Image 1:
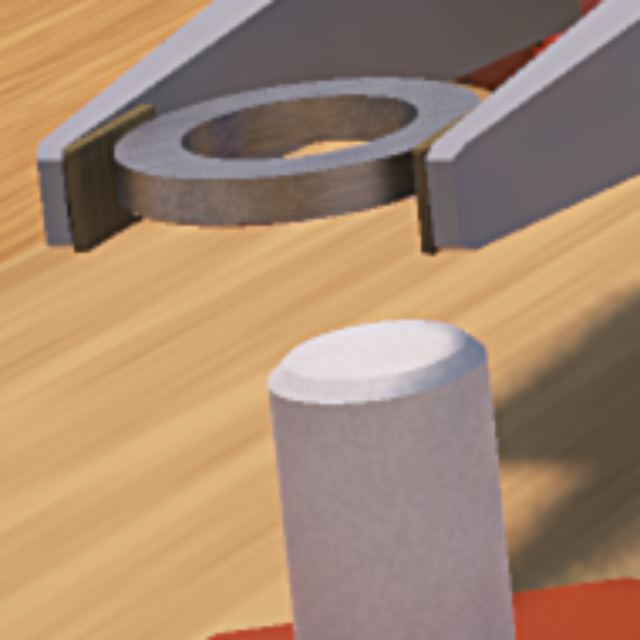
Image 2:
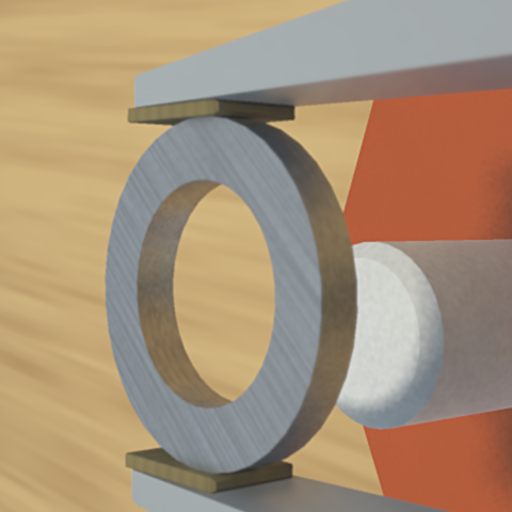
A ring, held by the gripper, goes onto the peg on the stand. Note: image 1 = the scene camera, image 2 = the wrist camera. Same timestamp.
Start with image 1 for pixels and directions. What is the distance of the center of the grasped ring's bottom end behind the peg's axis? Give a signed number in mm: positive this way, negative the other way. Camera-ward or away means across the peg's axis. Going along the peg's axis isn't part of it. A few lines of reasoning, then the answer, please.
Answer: Image 1: leading end at (305, 173), peg at (376, 349)
Image 2: leading end at (238, 291), peg at (361, 336)
Let g be the gap along the axis, d the offset away from image 1's camera, and s the offset to the right in image 1
s ≈ -4.9 mm
In image 1 it looks 17.8 mm out along the axis: 0.95 g + 0.3 d = 17.8
In image 2 it looks 11.9 mm out along the axis: 0.71 g - 0.66 d - 0.24 s = 11.9
Solving: g = 17.8 mm, d = 2.9 mm
Answer: +2.9

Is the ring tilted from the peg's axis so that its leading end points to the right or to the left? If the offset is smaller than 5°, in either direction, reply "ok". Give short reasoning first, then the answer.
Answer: Leading end at (305, 173)
10 mm back along its center line: (294, 74)
If it were straight, that would be at (294, 74)
The difference has a component of 0.0 px to the left
At about 10.69 px/mm, that's 0.0 / 10.69 = 0.0 mm
Its back end leans asin(0.0 / 10) = 0° that way
Answer: ok
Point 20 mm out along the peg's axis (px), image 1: (355, 152)
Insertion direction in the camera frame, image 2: [0.76, 0.01, 0.66]
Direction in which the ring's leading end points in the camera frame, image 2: [0.76, 0.01, 0.66]
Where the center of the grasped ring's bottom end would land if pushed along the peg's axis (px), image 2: (362, 284)
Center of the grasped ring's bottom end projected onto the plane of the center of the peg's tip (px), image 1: (323, 348)

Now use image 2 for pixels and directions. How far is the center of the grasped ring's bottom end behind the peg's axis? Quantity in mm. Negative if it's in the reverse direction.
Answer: -0.8
